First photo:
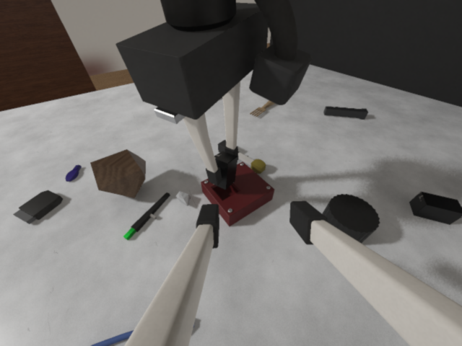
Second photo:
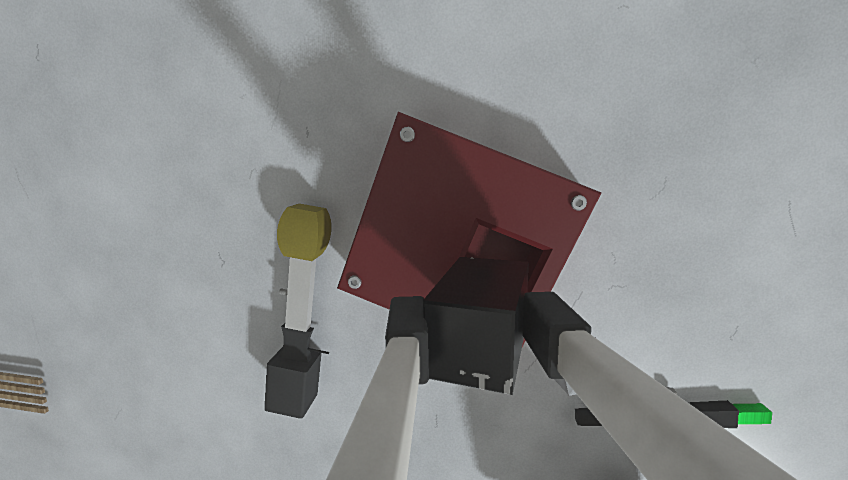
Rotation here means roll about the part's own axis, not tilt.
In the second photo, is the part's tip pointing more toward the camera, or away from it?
away
